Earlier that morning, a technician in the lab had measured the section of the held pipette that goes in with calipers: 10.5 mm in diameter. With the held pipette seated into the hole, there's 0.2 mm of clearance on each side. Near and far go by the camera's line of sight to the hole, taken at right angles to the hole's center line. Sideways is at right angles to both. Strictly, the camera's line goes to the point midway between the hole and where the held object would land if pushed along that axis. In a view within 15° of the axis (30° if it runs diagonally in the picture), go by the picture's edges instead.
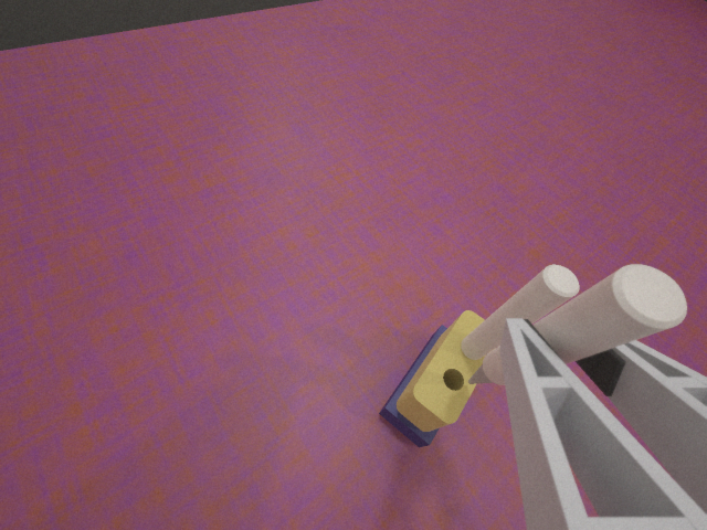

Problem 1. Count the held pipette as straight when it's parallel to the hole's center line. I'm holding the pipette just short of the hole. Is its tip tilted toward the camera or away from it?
Away from the camera.
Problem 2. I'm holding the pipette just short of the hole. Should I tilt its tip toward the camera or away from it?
Toward the camera.
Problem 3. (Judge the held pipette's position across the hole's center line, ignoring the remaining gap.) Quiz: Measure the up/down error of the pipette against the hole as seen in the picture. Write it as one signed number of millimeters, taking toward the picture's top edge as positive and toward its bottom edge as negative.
-4.8 mm
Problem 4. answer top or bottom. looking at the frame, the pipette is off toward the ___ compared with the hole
bottom
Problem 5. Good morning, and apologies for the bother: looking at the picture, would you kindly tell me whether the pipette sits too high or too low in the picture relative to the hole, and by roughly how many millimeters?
Too low, by 4.8 mm
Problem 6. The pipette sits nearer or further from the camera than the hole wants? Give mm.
Further, 3.5 mm.
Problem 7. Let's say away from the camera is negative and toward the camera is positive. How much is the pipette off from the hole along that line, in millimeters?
-3.5 mm
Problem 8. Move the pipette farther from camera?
No
